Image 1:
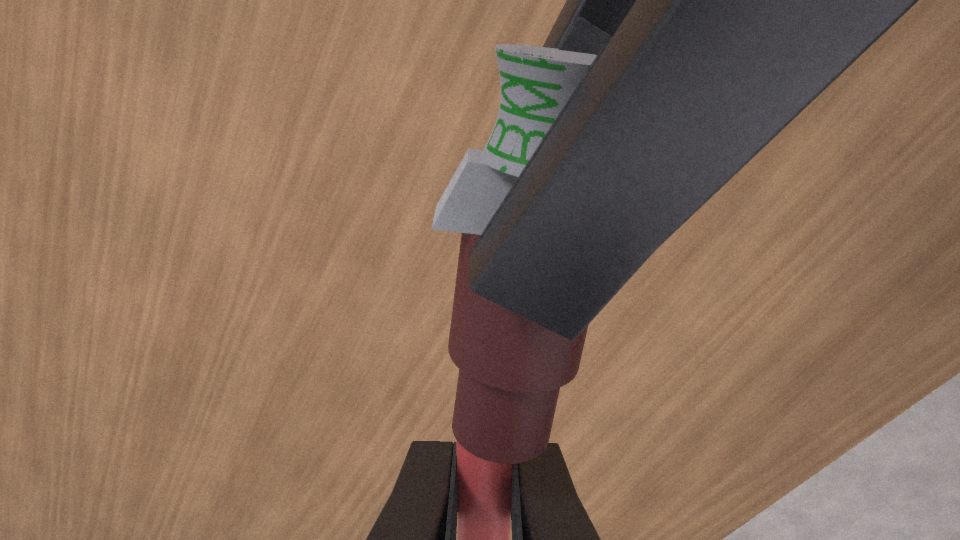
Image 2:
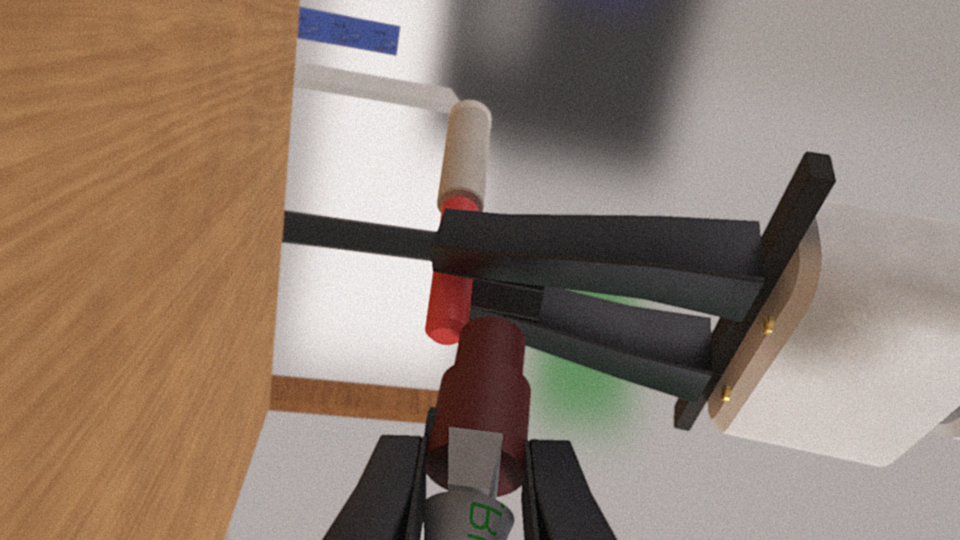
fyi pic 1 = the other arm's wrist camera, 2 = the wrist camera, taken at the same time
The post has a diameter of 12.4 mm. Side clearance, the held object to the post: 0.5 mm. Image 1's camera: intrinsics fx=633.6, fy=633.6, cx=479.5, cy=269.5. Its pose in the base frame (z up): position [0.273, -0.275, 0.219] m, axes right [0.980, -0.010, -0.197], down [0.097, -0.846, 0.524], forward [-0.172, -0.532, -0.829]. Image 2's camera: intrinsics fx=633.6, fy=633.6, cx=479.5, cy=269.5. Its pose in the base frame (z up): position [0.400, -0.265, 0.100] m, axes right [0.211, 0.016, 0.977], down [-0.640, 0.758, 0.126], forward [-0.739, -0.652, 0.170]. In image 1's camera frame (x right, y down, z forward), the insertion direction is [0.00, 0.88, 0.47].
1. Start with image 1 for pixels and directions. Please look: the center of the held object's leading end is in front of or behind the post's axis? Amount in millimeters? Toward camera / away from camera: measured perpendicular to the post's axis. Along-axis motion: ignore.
13.2 mm in front
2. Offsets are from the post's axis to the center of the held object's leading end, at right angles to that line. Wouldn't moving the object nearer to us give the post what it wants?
No
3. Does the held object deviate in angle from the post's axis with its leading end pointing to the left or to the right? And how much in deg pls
7 deg left
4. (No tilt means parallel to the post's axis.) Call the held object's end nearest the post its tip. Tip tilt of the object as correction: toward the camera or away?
As correction, the tip should be tilted 4° away from the camera.
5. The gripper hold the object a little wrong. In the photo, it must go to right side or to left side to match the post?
Left side
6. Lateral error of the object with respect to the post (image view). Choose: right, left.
Right
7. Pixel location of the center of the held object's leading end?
[500, 431]
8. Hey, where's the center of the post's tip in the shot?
[485, 393]
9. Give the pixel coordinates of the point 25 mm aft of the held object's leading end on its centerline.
[520, 314]
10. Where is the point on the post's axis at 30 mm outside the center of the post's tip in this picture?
[487, 265]
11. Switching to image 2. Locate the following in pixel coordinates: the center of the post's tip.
[445, 336]
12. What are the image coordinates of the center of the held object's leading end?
[492, 339]
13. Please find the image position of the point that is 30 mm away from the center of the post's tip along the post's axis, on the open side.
[434, 434]
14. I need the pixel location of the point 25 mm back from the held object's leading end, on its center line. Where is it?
[482, 414]
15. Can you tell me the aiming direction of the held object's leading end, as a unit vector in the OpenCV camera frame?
[0.12, -0.66, 0.74]
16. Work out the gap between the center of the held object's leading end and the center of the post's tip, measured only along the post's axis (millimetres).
1.8
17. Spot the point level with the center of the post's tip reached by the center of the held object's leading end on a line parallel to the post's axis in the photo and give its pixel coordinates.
[492, 333]
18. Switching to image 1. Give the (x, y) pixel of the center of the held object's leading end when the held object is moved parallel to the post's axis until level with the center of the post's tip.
[500, 438]
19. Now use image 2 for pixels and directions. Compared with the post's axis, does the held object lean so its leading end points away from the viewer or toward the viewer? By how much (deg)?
7 deg away
